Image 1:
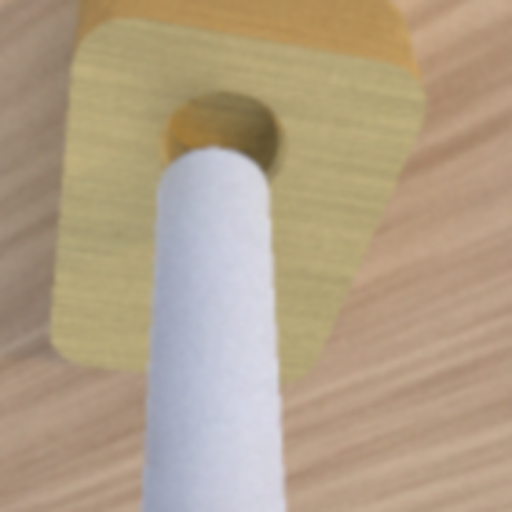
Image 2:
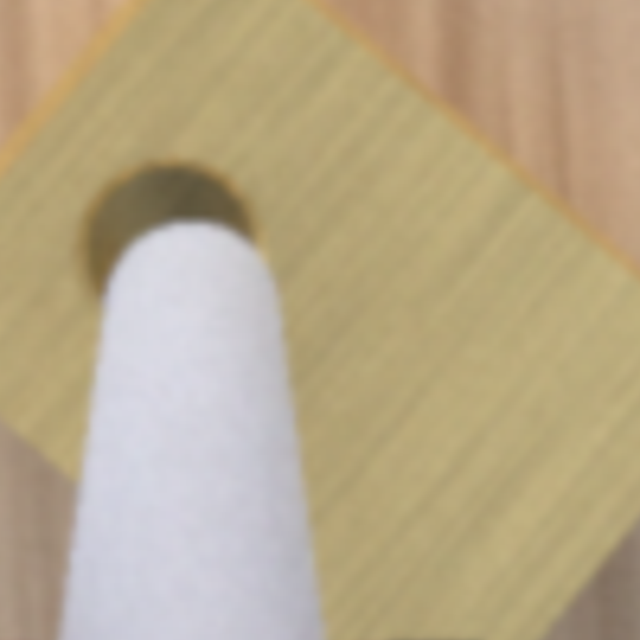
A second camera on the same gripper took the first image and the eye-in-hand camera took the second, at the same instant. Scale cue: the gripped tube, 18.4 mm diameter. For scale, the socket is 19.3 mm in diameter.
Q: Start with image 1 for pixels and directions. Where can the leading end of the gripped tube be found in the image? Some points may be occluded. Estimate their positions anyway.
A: (213, 196)
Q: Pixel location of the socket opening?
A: (222, 150)
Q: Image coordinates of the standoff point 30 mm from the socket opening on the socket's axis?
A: (229, 277)
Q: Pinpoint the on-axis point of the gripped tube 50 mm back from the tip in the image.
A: (213, 435)
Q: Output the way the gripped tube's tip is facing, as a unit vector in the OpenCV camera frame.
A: [0.00, -0.82, 0.57]
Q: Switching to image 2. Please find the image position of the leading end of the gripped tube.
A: (192, 309)
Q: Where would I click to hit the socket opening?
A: (171, 255)
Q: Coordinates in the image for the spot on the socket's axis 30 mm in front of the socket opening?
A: (176, 363)
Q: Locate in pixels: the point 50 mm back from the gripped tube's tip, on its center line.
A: (192, 563)
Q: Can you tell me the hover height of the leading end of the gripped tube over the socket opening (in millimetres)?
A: 8 mm
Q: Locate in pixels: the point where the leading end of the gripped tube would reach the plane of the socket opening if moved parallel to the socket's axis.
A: (190, 284)
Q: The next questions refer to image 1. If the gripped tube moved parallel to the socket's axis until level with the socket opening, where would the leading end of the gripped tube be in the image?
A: (211, 166)
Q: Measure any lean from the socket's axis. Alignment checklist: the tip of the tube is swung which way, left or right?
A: right
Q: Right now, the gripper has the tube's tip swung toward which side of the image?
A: Right
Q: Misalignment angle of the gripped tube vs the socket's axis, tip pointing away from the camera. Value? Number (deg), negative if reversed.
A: +1.0
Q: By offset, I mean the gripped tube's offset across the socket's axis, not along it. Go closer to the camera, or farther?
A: Closer.
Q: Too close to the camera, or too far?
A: Too far.
